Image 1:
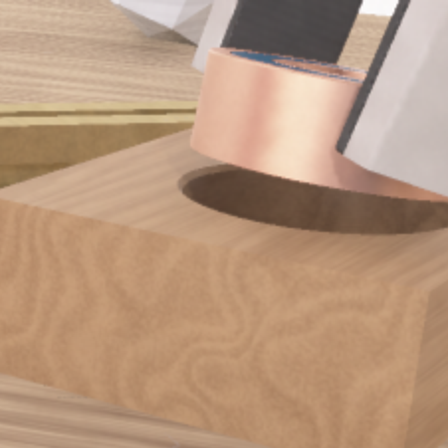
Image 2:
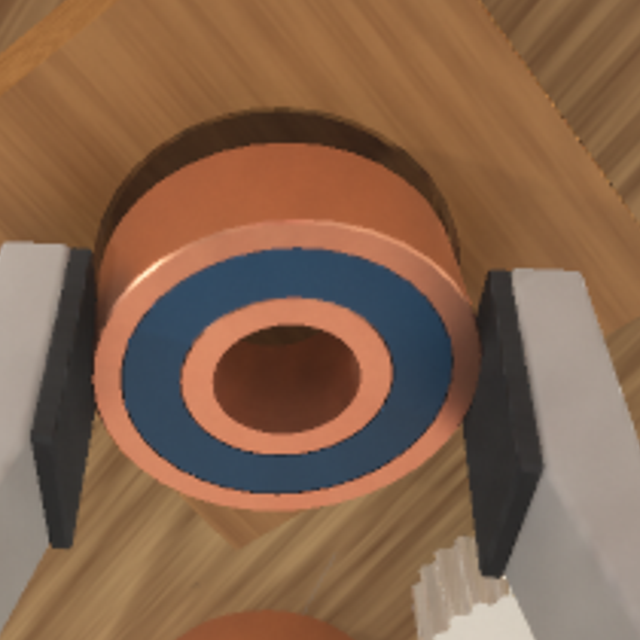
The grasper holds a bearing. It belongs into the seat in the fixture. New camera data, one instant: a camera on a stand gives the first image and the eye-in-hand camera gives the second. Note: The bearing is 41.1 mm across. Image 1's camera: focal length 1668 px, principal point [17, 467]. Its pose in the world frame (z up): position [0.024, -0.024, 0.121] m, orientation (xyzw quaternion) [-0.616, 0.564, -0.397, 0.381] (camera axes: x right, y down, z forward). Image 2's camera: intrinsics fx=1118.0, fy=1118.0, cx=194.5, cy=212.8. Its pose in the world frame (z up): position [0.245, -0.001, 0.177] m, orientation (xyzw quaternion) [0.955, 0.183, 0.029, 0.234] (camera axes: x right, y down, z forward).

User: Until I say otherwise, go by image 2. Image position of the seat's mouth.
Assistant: [275, 277]
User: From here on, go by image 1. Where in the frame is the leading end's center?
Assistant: [324, 169]
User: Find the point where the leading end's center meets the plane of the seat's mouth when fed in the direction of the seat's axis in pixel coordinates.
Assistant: [320, 195]
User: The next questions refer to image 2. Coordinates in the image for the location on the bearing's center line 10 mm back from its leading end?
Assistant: [283, 353]
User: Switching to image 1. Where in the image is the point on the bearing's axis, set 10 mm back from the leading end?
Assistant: [339, 102]
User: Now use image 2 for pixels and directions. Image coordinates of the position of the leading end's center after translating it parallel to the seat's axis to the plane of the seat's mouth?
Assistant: [274, 277]
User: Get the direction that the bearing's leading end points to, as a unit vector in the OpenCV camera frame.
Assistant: [-0.02, -0.57, 0.82]
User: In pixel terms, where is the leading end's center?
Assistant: [276, 295]
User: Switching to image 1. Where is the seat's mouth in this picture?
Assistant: [320, 195]
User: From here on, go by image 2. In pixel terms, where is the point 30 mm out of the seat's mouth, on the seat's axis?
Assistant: [285, 438]
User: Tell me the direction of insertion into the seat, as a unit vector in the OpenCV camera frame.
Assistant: [0.03, -0.46, 0.89]
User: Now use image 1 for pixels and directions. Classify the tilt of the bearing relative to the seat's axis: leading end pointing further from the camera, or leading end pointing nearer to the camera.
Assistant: Nearer
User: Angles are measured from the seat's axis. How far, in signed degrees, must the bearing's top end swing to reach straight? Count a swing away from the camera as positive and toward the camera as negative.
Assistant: -6.1°
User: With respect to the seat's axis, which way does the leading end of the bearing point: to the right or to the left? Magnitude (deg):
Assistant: 5.1 degrees left
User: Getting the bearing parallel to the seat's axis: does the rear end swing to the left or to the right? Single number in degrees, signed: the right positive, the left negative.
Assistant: -5.1
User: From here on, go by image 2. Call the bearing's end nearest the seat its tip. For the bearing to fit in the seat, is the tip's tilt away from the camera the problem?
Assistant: No
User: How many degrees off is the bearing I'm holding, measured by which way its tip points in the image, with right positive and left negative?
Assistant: -2.1°
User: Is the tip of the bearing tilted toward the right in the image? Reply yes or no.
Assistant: no
